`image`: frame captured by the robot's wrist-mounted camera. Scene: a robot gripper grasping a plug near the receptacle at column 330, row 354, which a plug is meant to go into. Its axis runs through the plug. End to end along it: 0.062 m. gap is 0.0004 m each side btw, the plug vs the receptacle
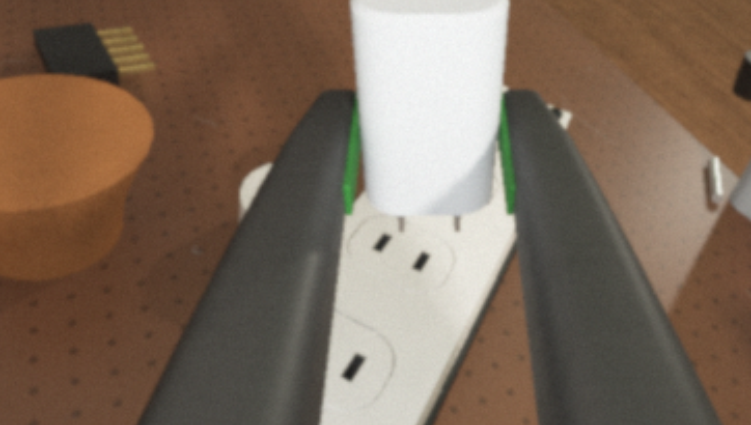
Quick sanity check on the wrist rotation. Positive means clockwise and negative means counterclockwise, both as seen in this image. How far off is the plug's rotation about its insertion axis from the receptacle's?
-24°

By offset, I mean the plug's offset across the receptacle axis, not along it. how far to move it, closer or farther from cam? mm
closer, 15 mm

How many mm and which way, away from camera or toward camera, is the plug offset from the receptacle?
15 mm away from the camera.

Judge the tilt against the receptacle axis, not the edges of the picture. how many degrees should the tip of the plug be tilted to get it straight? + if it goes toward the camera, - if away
+4°

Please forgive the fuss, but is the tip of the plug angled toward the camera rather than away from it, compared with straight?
No

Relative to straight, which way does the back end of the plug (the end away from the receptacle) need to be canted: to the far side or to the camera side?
Far side

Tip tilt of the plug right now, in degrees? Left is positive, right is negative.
-11°

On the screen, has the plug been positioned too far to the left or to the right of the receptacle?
It has been positioned too far to the right.

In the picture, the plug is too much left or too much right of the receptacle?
Too much right
